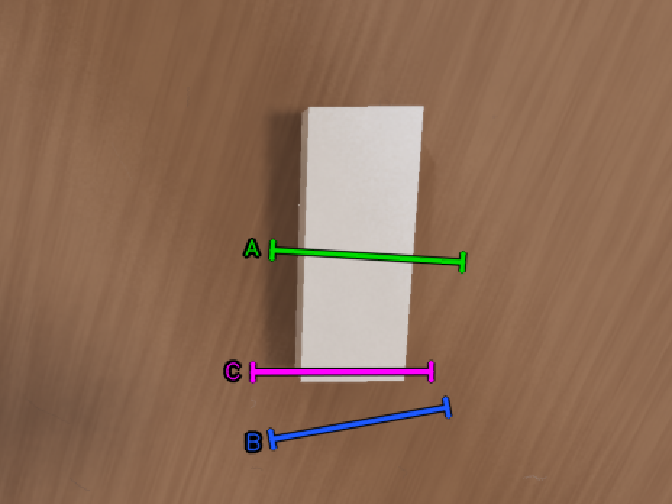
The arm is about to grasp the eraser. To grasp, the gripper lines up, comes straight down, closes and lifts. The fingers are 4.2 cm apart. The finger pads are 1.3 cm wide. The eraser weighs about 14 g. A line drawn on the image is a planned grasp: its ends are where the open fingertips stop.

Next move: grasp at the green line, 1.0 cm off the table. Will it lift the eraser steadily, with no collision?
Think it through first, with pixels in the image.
Open fingertips: [272, 250] and [462, 262]
Way in: clear.
The fingers overlap it by 0.3 cm from their tips.
Width at the pads: 2.3 cm
Once gripped, the pads press on it head-on.
Weight: about 14 g
Center of mass: [353, 248], 0.1 cm horizontally from the middle of where it's gripped
The pads can hold that.
Answer: Yes.
